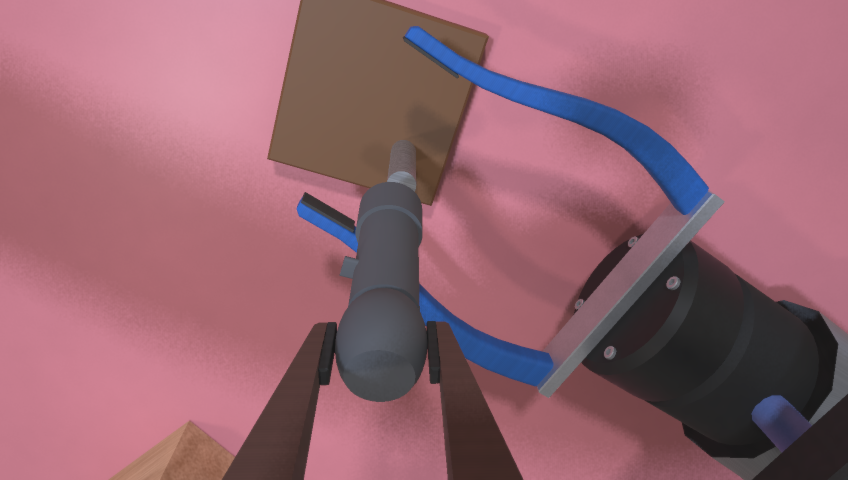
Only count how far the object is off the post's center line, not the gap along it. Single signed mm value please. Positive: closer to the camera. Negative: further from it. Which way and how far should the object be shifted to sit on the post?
-2.8
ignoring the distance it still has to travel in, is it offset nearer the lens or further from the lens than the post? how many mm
nearer the lens, 2.8 mm
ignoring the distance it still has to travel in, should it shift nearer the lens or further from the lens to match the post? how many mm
further from the lens, 2.8 mm
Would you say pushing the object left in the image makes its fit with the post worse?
Yes
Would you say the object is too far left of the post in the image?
Yes
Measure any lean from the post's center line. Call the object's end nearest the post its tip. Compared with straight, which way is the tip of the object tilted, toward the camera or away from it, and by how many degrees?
Toward the camera, 8.0°
